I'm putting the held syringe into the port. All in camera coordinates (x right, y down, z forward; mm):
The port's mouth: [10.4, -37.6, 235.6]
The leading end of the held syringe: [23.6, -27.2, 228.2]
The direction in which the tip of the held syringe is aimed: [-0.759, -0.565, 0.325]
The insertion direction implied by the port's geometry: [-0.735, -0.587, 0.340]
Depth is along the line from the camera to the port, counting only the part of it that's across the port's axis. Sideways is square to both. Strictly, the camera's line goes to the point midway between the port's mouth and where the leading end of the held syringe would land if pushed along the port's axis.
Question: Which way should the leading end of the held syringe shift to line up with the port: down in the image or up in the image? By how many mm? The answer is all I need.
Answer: 0 mm
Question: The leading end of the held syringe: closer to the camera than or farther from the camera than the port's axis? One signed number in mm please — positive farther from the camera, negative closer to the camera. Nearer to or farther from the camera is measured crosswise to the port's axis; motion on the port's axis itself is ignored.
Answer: -1
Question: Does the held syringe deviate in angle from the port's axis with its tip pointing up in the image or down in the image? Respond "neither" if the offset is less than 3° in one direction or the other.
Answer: neither
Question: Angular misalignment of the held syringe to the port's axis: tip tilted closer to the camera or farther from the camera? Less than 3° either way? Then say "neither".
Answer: neither
